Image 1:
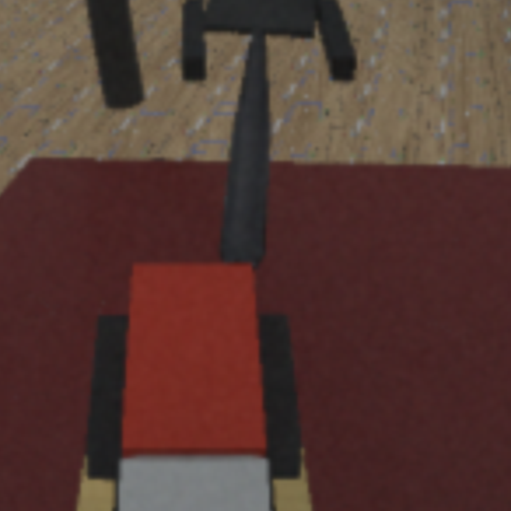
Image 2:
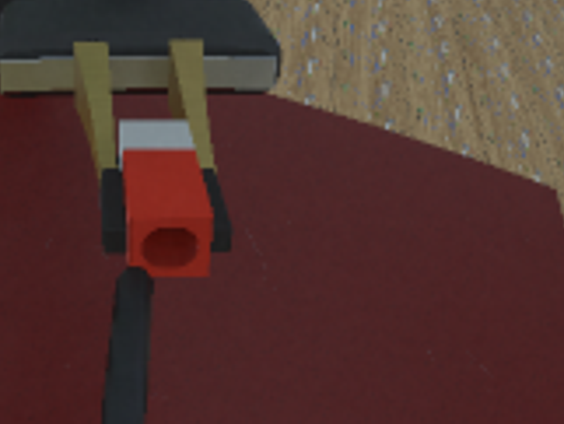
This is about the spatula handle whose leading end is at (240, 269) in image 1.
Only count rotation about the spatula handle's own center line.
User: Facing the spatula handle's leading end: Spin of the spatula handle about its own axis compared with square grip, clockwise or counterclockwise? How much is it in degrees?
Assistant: 0°
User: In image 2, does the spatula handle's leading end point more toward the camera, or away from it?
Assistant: away
